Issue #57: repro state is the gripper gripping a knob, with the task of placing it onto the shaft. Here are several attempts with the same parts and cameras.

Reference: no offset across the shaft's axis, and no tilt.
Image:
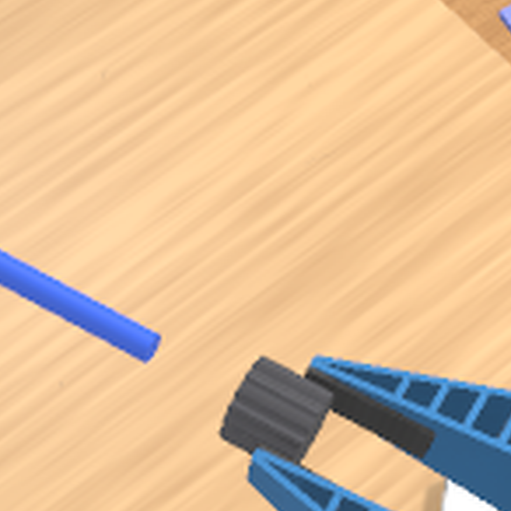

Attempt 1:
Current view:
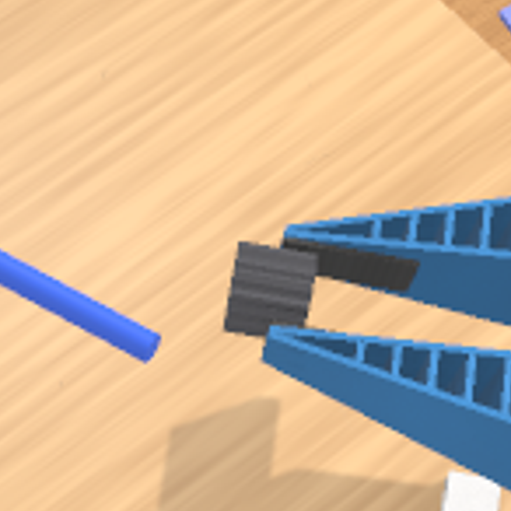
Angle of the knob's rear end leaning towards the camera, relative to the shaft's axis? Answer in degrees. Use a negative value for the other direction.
-13
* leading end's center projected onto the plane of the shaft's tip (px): [204, 272]

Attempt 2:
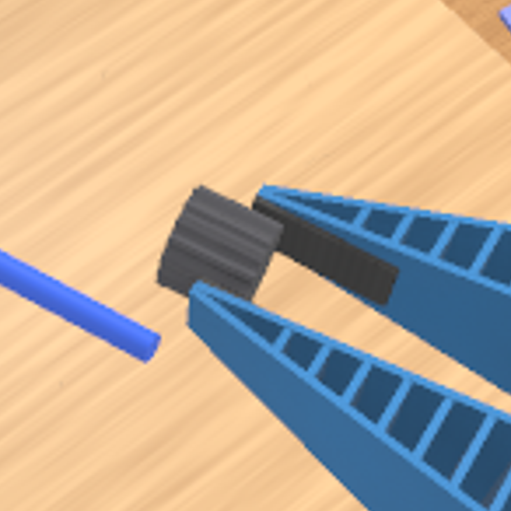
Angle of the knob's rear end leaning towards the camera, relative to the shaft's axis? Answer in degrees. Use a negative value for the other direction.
-7
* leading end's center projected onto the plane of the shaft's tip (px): [169, 230]

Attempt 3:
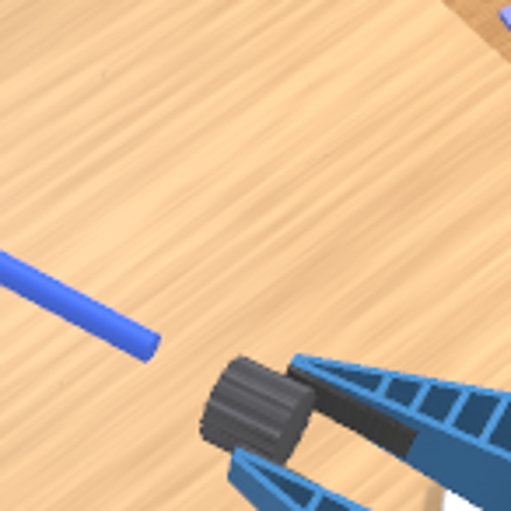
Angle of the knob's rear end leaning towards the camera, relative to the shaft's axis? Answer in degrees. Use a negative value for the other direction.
7
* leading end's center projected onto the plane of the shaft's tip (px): [147, 357]

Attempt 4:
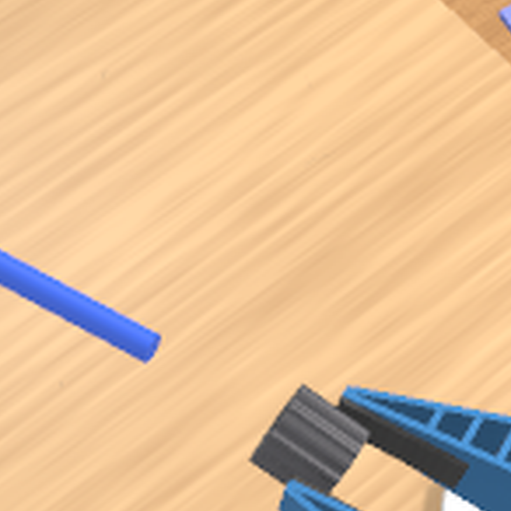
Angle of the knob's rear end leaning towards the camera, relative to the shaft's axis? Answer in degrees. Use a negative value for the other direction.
-11
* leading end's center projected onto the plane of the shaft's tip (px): [148, 354]

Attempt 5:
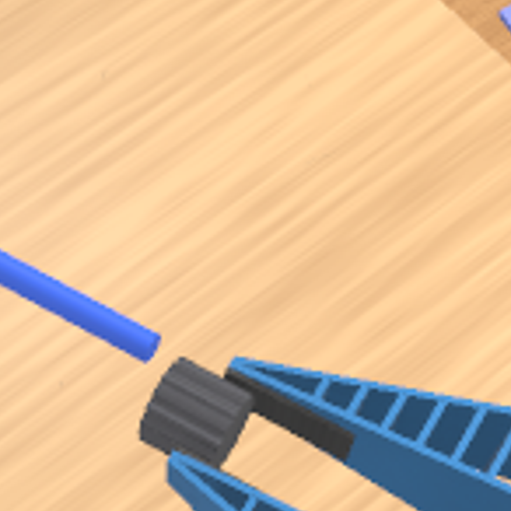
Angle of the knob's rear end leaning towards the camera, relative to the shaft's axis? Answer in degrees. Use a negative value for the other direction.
0
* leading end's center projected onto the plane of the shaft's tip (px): [128, 380]

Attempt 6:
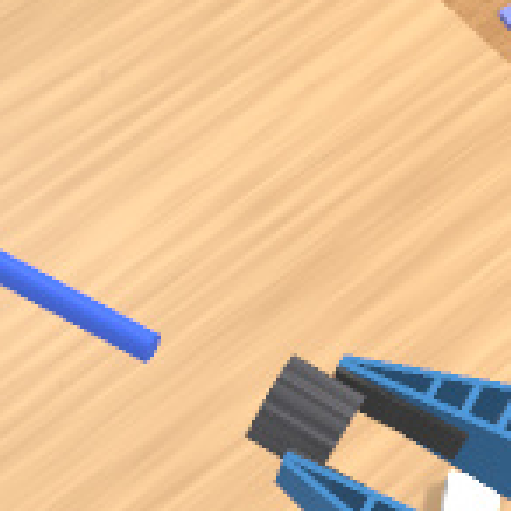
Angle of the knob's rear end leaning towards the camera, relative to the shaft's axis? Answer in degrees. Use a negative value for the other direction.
-5
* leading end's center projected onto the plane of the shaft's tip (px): [154, 334]
